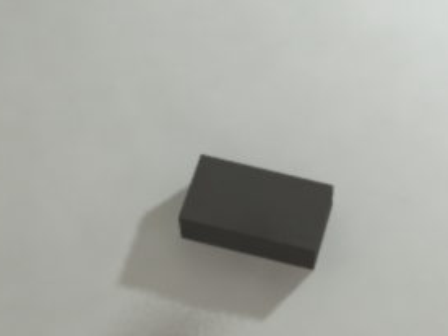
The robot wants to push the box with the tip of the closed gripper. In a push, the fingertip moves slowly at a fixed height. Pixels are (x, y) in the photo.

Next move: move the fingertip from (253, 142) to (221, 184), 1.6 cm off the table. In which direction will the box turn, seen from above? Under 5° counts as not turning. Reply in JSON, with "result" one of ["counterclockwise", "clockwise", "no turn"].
{"result": "counterclockwise"}
